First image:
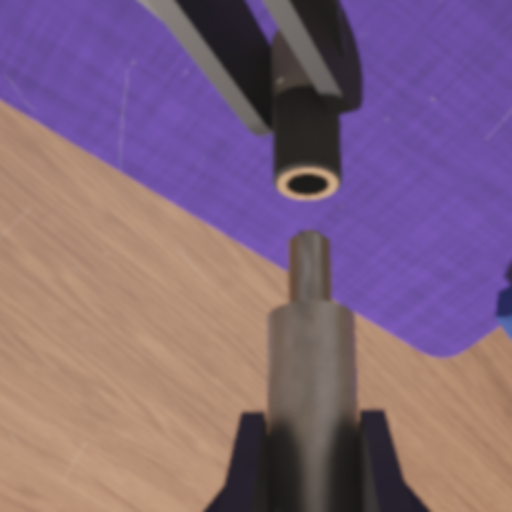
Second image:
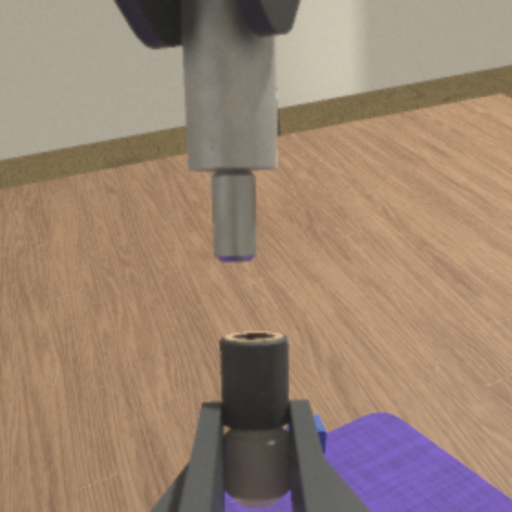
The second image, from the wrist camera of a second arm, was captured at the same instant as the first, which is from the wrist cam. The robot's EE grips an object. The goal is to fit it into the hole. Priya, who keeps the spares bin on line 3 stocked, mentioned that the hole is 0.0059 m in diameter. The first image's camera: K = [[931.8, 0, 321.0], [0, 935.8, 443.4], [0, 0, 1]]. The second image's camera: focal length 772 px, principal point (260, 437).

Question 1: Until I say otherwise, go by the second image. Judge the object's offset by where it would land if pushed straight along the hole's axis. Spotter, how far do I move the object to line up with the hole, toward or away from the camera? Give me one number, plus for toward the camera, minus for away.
-4.6 mm
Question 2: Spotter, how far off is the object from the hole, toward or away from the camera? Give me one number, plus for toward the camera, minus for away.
+4.6 mm
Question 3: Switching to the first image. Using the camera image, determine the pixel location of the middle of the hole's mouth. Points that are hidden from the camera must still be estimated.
(307, 184)
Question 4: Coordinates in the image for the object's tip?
(309, 236)
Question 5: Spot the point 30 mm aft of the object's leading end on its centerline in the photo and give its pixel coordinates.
(314, 468)
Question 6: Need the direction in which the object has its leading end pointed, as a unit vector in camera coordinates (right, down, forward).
[-0.02, -0.97, 0.25]
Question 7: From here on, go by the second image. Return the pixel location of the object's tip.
(235, 261)
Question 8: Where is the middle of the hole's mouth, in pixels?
(253, 336)
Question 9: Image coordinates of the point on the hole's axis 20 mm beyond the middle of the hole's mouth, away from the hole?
(249, 181)
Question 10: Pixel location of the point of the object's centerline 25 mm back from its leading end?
(229, 43)
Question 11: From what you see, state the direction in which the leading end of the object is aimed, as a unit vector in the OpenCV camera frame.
[0.02, 0.96, 0.28]
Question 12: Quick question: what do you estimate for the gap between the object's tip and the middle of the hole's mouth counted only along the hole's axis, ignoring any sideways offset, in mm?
10.3 mm
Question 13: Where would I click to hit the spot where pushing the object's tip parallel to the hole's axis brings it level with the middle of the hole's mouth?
(238, 342)
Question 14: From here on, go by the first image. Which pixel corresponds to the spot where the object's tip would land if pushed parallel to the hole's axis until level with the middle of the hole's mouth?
(307, 163)
